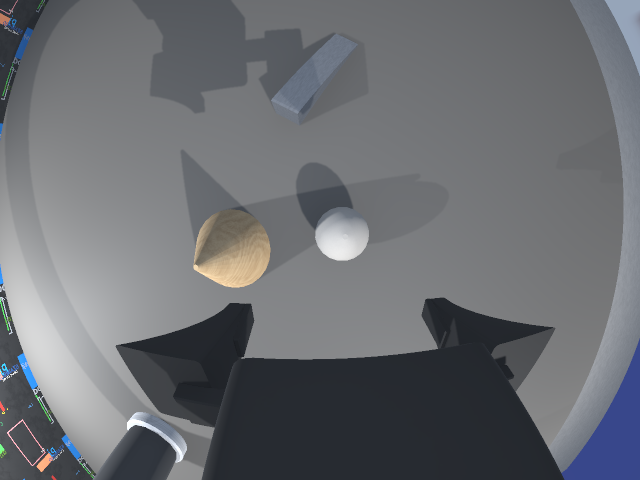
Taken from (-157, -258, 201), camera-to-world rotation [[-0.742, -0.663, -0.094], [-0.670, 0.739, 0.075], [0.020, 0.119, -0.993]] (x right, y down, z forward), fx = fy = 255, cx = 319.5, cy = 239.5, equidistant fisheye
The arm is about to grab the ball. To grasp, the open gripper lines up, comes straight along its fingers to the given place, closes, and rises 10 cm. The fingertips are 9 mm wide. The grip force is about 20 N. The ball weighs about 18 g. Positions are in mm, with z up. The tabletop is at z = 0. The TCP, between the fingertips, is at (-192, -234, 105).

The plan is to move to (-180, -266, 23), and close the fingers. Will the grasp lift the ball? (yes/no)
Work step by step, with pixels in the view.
Open fingertips: (295, 222) and (395, 222)
Their height above the table: 23 mm
Way in: clear.
The fingers overlap it by 18 mm from their tips.
Width at the pads: 36 mm
Once gripped, the pads press on it about 20° from head-on.
Weight: about 18 g
Center of mass: (342, 233)
The pads can hold that.
Answer: yes

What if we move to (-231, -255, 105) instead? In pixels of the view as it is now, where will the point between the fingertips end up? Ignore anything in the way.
(433, 327)

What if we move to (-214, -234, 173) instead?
(437, 476)
